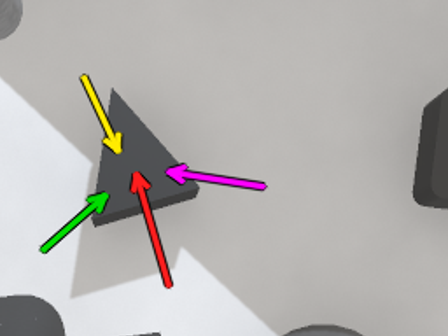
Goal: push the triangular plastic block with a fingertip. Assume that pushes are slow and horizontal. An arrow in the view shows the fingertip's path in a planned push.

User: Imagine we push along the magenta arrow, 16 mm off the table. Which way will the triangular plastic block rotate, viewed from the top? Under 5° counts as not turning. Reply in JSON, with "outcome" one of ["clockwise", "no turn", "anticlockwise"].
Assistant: {"outcome": "clockwise"}
